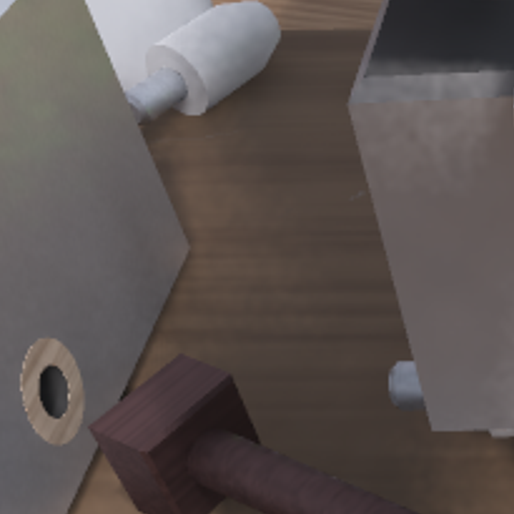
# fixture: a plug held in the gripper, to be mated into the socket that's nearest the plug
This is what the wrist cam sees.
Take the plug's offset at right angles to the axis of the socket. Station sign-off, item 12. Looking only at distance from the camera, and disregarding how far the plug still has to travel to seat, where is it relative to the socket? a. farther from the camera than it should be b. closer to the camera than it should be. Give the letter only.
a
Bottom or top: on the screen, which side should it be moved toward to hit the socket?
top
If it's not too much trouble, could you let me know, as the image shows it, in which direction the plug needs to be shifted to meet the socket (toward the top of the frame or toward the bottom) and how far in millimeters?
Toward the top of the frame, 1 mm
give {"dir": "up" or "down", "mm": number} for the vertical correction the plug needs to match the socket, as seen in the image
{"dir": "up", "mm": 1}
